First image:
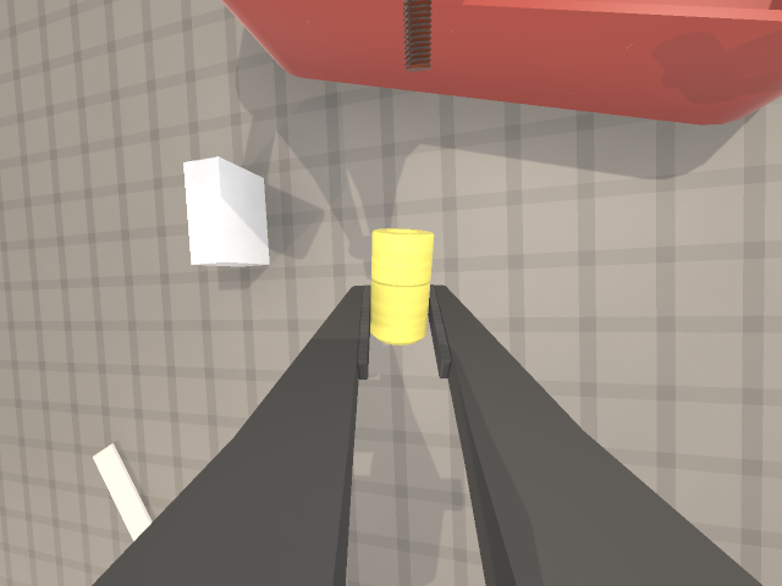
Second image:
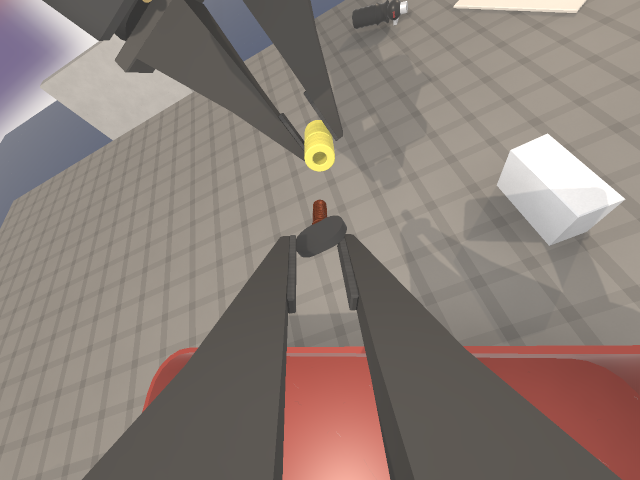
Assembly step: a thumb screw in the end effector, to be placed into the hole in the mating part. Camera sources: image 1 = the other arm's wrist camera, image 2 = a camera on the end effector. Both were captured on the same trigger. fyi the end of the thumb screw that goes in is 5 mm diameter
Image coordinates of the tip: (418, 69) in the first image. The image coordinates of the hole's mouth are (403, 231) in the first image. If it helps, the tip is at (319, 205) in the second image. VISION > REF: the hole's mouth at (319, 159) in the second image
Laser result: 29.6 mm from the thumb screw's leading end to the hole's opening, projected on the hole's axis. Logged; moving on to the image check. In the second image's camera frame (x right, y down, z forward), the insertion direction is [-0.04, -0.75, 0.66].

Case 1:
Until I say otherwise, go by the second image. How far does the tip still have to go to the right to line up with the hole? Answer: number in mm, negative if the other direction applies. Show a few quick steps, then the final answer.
Tip at (319, 205), hole at (319, 159)
Gap along the axis ≈ 29.6 mm
Pushed straight in, it lands at (317, 159)
Its miss has a component of 2.9 px to the left
Scale that way ≈ 2.32 px/mm
Offset = 2.9 / 2.32 = 1.2 mm
Answer: 1.2

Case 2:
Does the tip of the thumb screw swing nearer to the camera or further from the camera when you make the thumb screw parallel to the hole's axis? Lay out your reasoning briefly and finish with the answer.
Tip at (319, 205)
20 mm back along its center line: (319, 239)
If it were straight, that would be at (322, 249)
The difference has a component of 8.8 px nearer to the camera
At about 2.15 px/mm, that's 8.8 / 2.15 = 4.1 mm
Its back end leans asin(4.1 / 20) = 12° that way, so its tip points further from the camera
Answer: Nearer
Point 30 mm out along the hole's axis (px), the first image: (411, 67)
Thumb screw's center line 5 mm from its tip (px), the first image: (417, 34)
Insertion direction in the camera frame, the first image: [-0.04, 0.95, 0.29]
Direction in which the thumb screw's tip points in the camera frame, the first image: [0.05, 0.88, 0.47]
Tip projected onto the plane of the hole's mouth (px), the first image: (408, 232)
